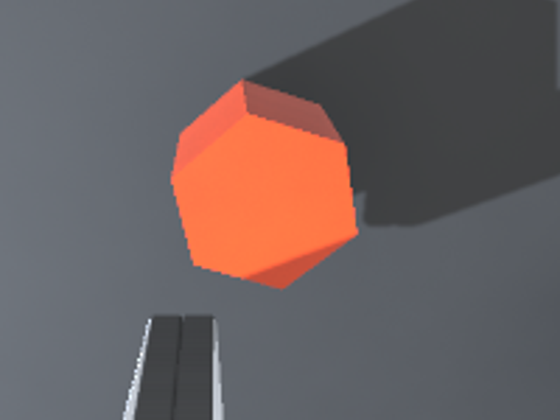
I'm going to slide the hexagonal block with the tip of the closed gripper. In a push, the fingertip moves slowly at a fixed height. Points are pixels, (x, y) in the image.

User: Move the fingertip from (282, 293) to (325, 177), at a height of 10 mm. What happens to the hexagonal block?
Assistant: It slides, and turns counterclockwise by about 45° (seen from above).
